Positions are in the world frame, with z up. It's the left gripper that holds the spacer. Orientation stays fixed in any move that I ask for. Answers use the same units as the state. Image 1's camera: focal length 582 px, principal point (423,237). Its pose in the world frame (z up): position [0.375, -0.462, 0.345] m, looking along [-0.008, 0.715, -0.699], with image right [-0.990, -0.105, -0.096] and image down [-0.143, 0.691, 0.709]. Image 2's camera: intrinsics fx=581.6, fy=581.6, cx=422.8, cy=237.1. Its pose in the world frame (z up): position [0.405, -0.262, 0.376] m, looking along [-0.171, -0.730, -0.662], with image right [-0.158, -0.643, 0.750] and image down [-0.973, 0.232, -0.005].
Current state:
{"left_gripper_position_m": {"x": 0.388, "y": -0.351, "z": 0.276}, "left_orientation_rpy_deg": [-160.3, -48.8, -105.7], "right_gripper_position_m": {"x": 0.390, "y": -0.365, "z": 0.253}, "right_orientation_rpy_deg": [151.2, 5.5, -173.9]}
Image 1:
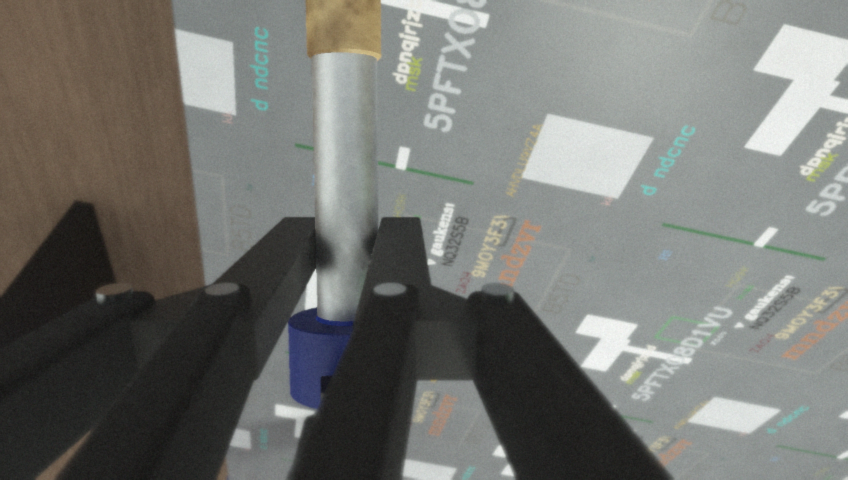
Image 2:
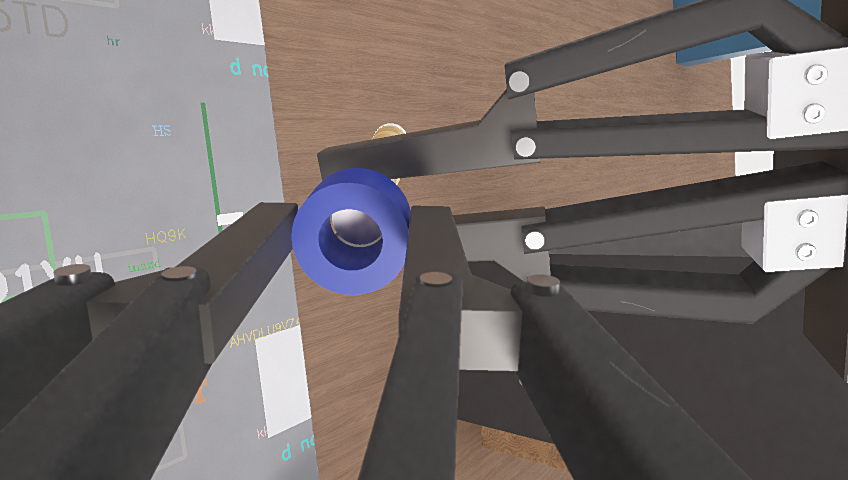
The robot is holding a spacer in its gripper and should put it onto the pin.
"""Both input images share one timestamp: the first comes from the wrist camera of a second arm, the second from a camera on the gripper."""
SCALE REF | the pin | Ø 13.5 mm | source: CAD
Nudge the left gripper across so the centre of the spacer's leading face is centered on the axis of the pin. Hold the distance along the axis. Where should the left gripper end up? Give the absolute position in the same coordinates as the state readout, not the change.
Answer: {"x": 0.388, "y": -0.351, "z": 0.276}
